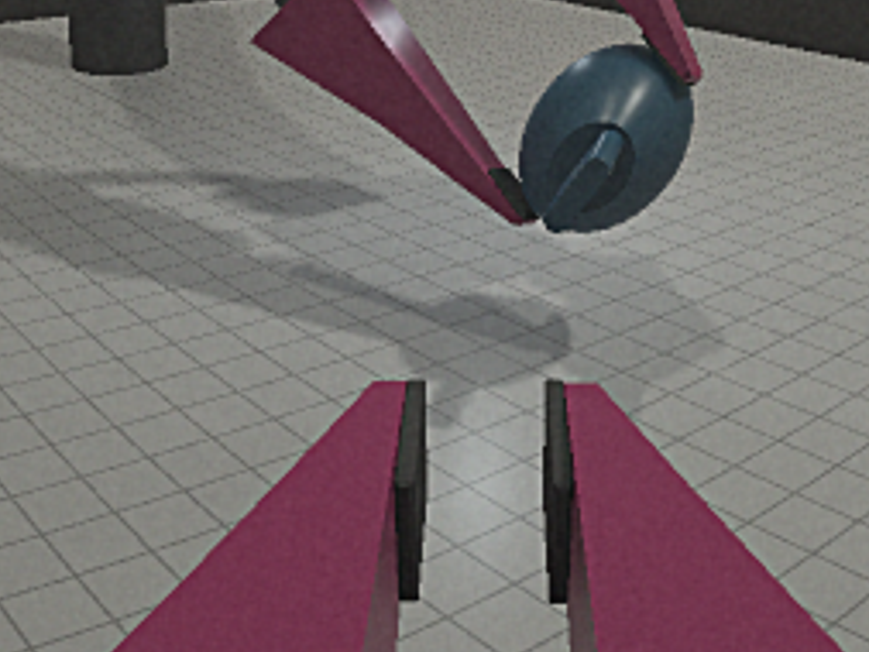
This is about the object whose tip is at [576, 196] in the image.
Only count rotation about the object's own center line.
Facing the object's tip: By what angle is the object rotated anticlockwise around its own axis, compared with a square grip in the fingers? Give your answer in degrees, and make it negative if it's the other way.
+10.9
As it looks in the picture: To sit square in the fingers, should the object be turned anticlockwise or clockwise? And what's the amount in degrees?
clockwise, 10.9 degrees
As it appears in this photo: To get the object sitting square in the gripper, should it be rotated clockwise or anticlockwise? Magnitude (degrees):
clockwise, 10.9 degrees
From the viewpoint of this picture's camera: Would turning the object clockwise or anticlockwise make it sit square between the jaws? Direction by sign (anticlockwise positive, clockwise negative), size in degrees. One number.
-10.9
